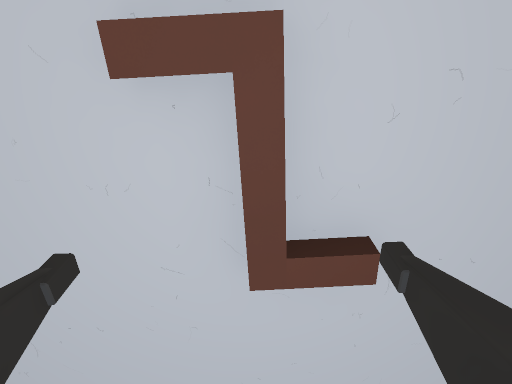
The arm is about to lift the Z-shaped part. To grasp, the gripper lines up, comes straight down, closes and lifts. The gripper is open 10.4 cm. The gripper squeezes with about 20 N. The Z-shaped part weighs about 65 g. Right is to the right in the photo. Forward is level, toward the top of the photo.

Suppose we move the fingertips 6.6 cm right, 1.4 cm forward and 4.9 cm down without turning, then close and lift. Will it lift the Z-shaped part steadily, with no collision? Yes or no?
No

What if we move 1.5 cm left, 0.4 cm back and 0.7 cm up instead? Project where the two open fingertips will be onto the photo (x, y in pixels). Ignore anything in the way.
[22, 288] and [340, 277]

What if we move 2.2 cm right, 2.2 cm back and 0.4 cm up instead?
[148, 319] and [434, 309]

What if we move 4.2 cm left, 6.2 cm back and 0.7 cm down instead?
[24, 366] and [256, 358]
